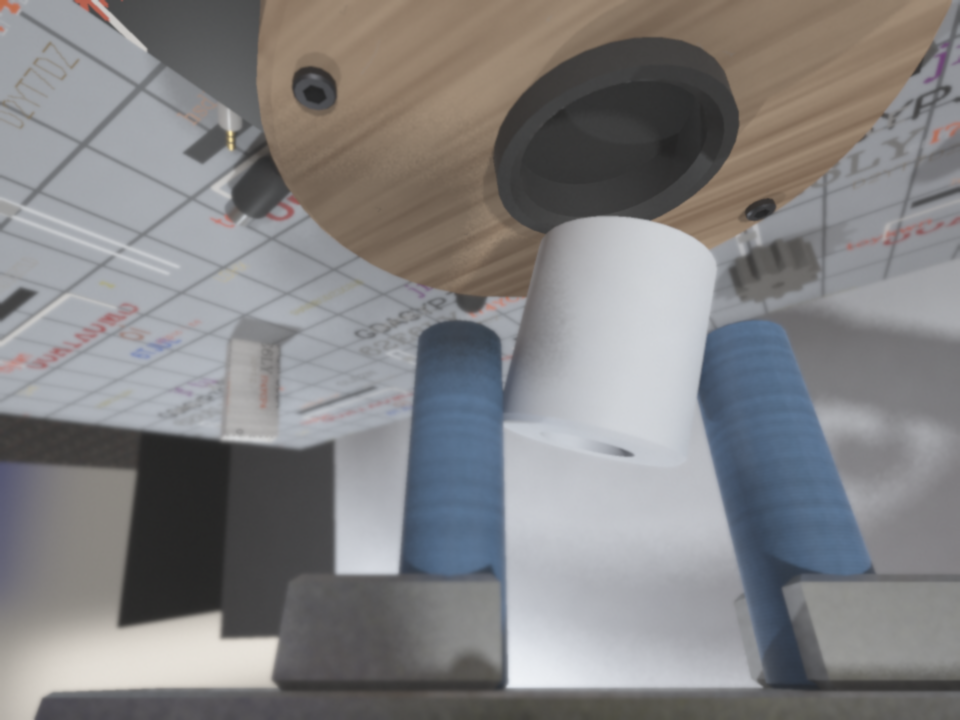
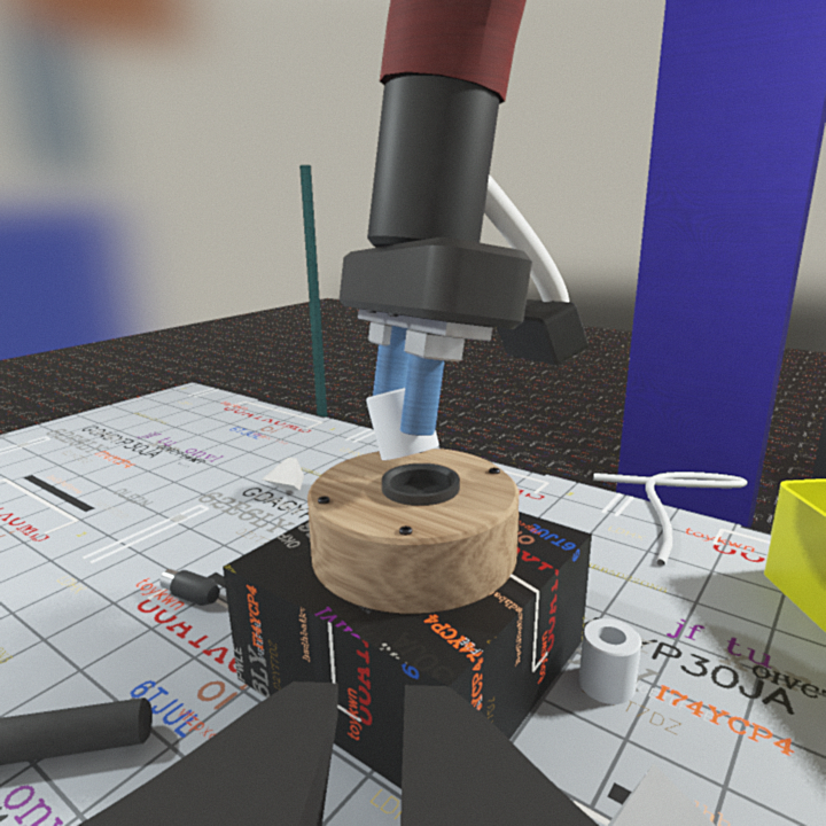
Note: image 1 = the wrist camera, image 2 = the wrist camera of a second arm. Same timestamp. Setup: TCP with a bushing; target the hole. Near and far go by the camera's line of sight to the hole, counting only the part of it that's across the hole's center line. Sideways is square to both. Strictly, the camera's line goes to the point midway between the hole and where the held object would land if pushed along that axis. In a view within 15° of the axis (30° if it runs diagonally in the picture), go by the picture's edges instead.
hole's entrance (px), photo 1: (613, 169)
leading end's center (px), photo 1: (623, 264)
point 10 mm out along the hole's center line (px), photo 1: (625, 217)
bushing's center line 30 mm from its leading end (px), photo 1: (588, 434)
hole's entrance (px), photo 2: (420, 478)
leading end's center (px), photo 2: (410, 452)
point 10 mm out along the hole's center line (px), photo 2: (420, 460)
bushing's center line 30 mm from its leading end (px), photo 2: (395, 394)
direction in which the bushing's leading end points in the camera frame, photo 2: [0.25, 0.97, 0.03]
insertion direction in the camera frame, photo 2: [0.02, 0.94, 0.33]
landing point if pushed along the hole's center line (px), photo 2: (410, 480)
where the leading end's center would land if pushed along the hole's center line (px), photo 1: (605, 190)
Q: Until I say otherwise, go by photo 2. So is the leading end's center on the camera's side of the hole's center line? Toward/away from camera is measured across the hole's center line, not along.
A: yes
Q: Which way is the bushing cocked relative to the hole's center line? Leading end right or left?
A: right
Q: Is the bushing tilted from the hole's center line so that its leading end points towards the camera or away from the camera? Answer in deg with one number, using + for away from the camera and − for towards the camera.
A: -17
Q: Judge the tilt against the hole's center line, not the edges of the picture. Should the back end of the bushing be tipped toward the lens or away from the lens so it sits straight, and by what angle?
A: Toward the lens, 17°
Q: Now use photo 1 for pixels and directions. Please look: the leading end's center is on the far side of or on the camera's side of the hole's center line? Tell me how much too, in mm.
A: far side, 5.0 mm
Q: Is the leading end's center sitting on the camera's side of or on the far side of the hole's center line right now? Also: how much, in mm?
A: far side, 5.0 mm
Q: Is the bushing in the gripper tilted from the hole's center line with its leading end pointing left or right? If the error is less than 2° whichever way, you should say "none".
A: right
